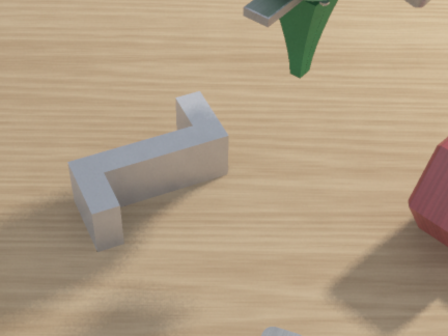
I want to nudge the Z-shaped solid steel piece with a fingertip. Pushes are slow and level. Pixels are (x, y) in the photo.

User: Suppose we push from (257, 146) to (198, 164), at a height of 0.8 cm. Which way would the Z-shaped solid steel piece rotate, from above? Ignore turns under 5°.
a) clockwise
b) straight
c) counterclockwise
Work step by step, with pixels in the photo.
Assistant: In the photo, it goes mostly left.
The center of mass is at (150, 168). Projected to the push's height, it's at (151, 177).
The push's line passes through the center of mass.
Pushing left, through the center of mass, slides it with almost no turn.
Answer: b
